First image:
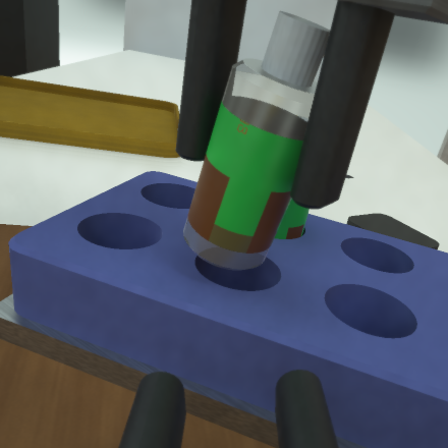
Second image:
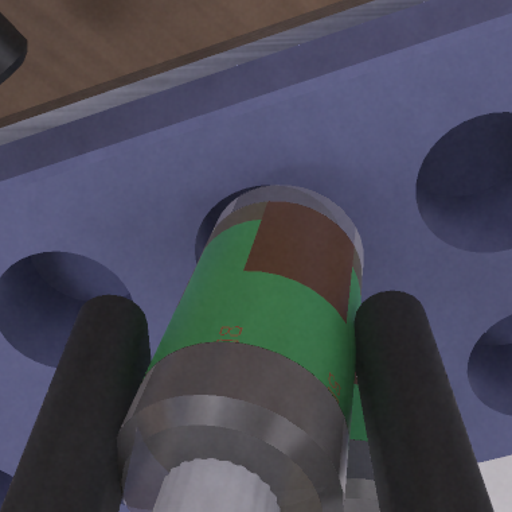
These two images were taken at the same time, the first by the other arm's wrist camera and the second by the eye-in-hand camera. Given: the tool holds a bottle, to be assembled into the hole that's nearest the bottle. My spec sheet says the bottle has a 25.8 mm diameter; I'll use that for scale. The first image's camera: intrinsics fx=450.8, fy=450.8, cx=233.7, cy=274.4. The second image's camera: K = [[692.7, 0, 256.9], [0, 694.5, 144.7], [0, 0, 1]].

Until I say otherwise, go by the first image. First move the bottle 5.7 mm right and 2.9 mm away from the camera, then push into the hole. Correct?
No. Swing the bottle's back end 9° left and 5° away from the camera, pivoting on its leading end. Then make that move, and push it straight in.
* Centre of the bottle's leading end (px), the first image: (223, 247)
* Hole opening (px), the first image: (238, 267)
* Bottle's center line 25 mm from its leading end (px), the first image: (250, 173)
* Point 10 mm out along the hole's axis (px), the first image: (244, 238)
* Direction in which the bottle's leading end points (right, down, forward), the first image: [-0.31, 0.77, 0.56]
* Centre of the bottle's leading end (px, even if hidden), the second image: (288, 246)
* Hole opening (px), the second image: (269, 252)
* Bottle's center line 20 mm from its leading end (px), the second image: (268, 320)
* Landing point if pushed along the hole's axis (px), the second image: (287, 225)
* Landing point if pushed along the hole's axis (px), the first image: (219, 268)
